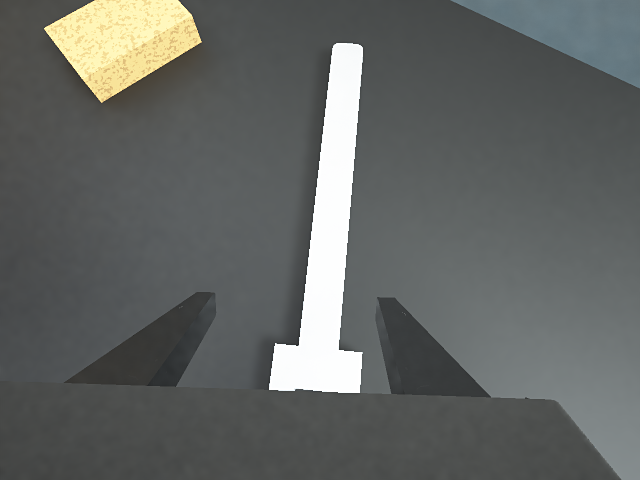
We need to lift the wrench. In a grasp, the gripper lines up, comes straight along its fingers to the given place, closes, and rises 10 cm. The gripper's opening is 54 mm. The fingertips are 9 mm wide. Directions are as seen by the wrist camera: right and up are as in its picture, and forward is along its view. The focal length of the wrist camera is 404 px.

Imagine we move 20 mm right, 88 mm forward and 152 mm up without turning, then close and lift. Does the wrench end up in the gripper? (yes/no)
no

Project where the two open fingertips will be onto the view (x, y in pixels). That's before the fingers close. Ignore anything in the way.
[292, 5] and [389, 6]

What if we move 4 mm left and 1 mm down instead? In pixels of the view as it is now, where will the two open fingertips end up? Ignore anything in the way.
[204, 306] and [364, 310]

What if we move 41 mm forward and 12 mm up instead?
[240, 261] and [363, 264]

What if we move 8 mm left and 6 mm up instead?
[192, 285] and [353, 290]

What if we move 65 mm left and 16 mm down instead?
[23, 349] and [182, 355]

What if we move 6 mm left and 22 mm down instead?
[198, 368] and [358, 374]

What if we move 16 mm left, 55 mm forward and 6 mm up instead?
[211, 272] and [325, 275]

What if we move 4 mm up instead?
[215, 292] and [376, 297]
